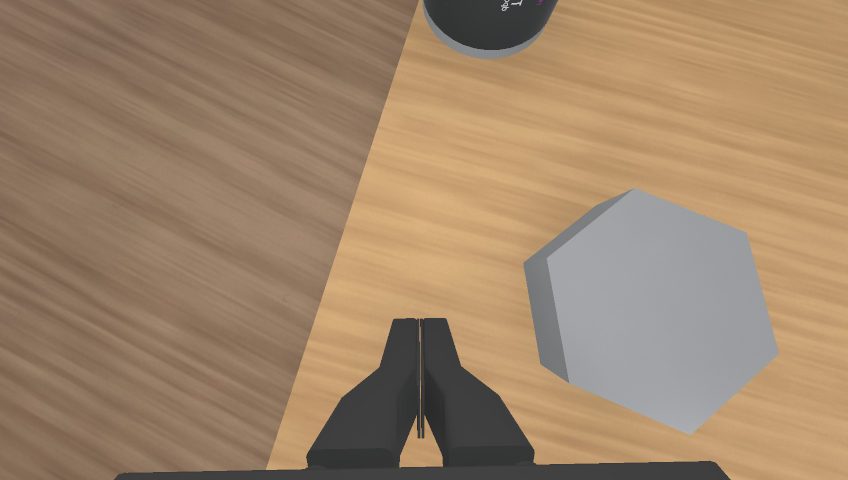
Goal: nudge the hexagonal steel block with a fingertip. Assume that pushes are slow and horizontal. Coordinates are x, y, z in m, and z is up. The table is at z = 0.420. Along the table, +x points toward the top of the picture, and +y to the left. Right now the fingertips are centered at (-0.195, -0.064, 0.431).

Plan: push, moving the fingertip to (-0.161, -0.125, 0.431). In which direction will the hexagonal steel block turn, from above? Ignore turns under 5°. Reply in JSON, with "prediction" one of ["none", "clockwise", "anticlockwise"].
{"prediction": "clockwise"}
